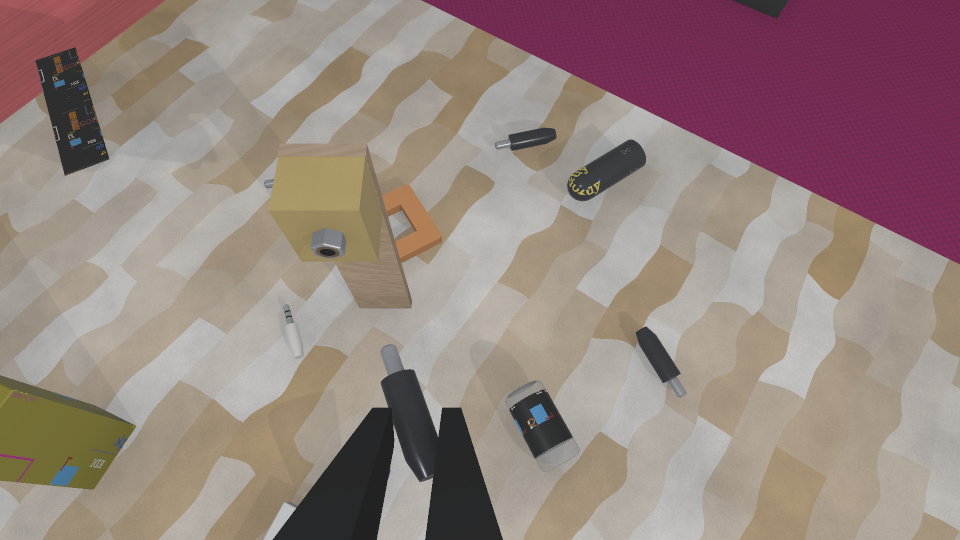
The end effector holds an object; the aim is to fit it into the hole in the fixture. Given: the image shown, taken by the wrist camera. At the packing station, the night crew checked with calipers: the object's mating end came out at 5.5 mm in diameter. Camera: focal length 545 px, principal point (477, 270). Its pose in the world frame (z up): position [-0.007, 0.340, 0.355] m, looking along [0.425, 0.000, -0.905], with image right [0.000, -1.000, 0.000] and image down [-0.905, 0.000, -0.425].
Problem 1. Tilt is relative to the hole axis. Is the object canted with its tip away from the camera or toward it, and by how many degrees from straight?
Tip away from the camera, 8°
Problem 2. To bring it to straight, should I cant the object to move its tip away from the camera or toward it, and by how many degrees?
Tip toward the camera, 8°
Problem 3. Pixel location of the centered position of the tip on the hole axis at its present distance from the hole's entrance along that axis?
(314, 353)
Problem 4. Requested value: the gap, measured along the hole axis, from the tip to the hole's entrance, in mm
38
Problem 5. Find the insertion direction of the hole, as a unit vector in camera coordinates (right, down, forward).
[0.00, -0.91, 0.43]
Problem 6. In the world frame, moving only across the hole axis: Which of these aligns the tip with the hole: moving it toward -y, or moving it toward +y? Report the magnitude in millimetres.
26 mm +y
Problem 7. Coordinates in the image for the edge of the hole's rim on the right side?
(335, 253)
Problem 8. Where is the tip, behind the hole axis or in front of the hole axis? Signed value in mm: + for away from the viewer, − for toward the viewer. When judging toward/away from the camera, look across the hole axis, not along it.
-13
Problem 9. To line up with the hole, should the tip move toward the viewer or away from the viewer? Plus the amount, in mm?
13 mm away
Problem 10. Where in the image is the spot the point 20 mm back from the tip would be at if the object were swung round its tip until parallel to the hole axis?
(383, 409)
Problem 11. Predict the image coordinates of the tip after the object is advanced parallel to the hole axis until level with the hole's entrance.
(395, 243)
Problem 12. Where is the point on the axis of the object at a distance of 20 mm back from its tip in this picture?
(406, 403)
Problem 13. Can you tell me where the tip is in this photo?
(387, 347)
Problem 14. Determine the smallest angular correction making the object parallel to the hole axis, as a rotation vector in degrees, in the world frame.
[0, -2, -22]
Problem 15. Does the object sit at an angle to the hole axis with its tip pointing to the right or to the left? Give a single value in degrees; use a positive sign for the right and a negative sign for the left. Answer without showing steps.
-20
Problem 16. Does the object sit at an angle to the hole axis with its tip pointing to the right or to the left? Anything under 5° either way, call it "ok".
Left
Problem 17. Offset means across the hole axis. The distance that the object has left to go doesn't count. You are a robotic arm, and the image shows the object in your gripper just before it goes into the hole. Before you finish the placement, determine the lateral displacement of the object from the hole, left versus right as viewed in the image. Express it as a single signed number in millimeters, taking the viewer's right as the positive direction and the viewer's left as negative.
+23 mm
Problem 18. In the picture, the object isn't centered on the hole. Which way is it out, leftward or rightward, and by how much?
Rightward, 23 mm
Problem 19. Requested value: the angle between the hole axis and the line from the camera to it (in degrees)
64
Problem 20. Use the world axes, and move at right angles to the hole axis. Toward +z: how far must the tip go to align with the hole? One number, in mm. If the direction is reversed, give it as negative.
-7
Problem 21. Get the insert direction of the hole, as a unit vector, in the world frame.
[1.00, 0.00, 0.00]
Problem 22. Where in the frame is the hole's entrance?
(327, 252)
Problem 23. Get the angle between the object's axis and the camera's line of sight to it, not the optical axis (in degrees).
68
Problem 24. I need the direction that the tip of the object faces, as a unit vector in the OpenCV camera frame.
[-0.37, -0.82, 0.43]
